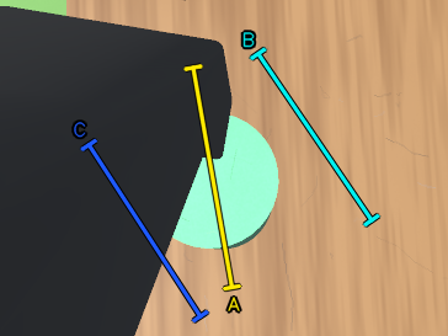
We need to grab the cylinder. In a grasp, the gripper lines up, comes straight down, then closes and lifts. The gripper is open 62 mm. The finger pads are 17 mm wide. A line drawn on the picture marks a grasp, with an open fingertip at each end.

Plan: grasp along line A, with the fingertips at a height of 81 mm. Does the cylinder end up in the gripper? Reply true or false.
true
